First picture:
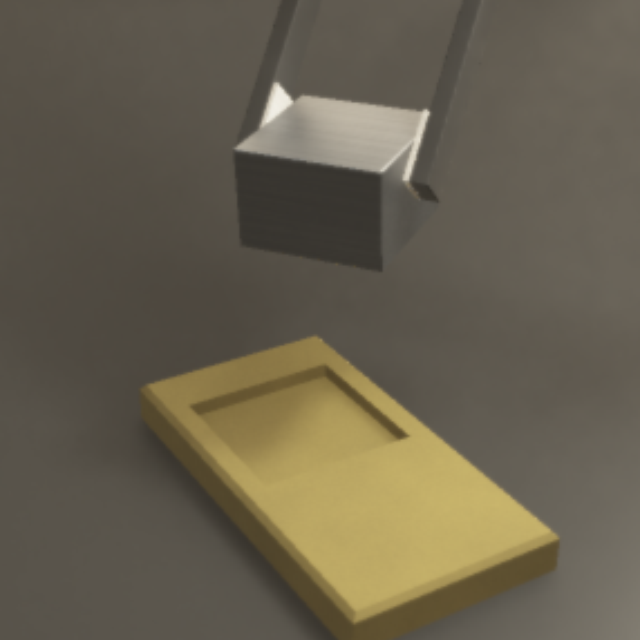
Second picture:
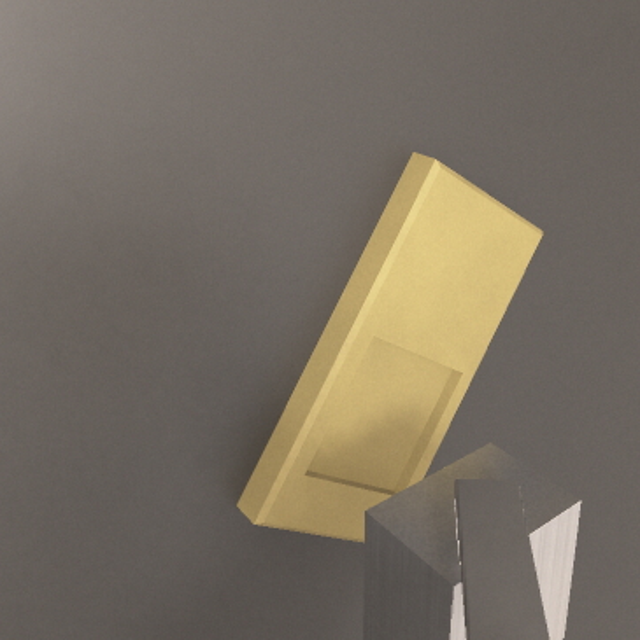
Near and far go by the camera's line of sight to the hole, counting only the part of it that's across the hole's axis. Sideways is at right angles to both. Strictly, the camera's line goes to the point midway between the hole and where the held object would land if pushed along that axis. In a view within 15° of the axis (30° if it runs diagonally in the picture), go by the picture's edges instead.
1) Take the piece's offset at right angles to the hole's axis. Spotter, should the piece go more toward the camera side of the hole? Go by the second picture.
No
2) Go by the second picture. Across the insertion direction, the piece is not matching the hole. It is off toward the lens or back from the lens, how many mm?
Toward the lens, 13.7 mm.
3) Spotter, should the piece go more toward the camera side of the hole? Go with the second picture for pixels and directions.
No
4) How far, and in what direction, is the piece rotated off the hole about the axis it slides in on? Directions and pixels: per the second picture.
34 degrees counterclockwise
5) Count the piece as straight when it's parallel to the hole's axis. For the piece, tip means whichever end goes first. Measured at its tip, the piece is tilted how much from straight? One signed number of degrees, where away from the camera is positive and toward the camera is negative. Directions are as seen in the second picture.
-2°
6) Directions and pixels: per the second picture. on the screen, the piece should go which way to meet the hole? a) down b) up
b
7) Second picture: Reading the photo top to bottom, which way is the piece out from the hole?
Toward the bottom
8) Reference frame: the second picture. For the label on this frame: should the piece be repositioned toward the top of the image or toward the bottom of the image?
Top
